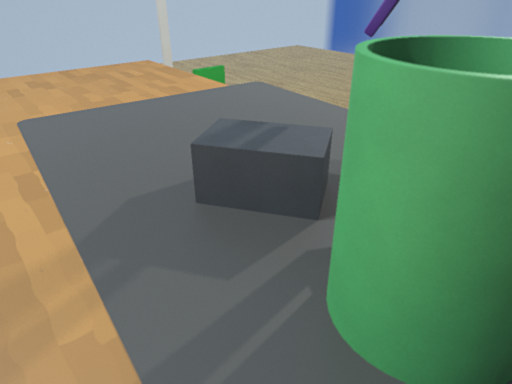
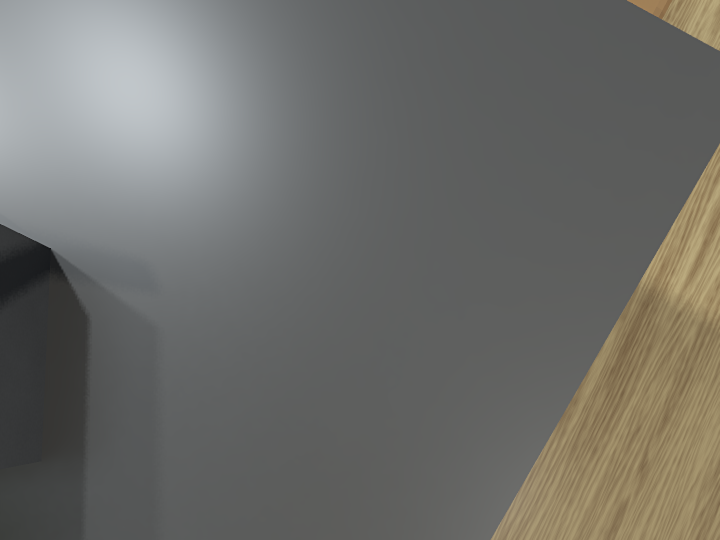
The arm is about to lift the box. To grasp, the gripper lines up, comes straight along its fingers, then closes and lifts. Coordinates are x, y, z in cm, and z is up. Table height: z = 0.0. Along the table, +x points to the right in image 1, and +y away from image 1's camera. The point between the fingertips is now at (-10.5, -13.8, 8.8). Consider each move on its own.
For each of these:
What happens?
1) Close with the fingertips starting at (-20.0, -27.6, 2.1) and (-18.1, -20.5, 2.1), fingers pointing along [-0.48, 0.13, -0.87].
It's held firmly, and lifts cleanly.
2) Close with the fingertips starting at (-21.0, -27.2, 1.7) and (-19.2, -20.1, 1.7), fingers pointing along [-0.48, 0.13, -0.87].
It's held firmly, and lifts cleanly.
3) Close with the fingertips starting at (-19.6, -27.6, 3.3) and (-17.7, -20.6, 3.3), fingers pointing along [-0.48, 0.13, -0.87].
It's held firmly, and lifts cleanly.
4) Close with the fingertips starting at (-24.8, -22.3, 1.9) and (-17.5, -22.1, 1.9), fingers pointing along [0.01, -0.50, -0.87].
A finger hits the box on the way in.
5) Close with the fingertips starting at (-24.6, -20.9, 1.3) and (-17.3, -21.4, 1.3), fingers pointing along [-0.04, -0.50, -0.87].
It slips out as the fingers close.
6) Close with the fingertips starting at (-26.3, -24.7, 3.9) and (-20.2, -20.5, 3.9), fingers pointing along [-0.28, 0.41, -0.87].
It slips out as the fingers close.
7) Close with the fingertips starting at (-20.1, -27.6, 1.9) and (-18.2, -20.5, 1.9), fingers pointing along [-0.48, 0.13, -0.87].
It's held firmly, and lifts cleanly.
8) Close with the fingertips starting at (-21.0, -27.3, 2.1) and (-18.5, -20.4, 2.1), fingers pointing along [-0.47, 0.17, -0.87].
It's held firmly, and lifts cleanly.
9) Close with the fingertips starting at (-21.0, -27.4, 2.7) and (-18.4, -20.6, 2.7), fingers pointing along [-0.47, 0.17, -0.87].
It's held firmly, and lifts cleanly.
